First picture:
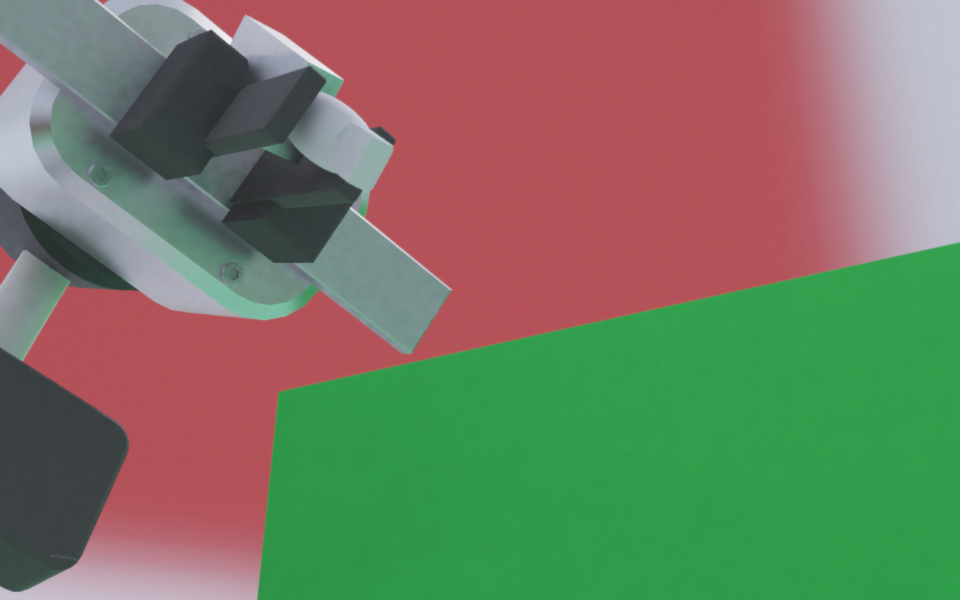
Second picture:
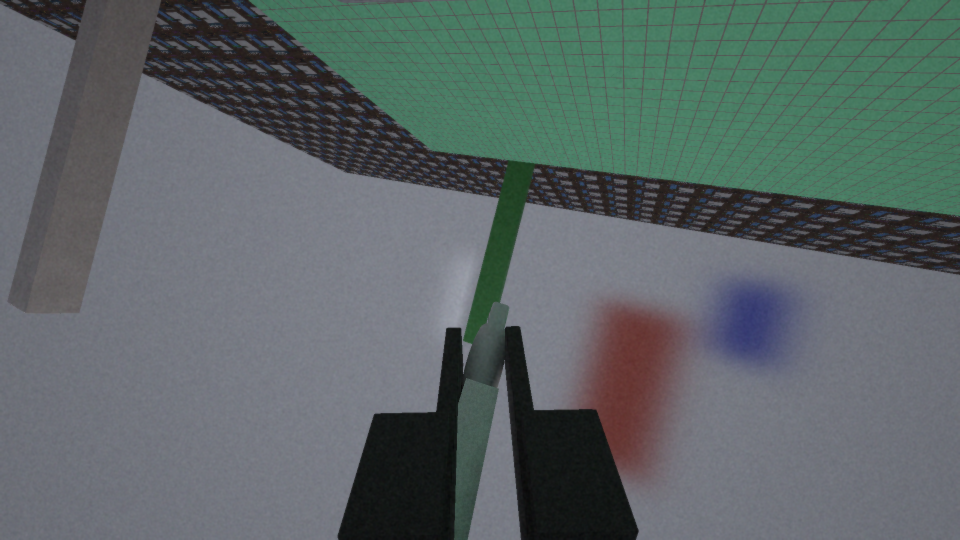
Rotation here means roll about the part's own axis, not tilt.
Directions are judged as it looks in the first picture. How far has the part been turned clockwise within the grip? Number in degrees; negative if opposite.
-12.5

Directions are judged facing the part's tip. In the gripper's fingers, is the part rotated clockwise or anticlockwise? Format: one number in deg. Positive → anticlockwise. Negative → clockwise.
12.5

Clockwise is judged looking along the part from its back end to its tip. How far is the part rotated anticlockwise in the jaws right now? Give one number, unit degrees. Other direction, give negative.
-12.5

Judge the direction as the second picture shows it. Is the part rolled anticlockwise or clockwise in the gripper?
Clockwise
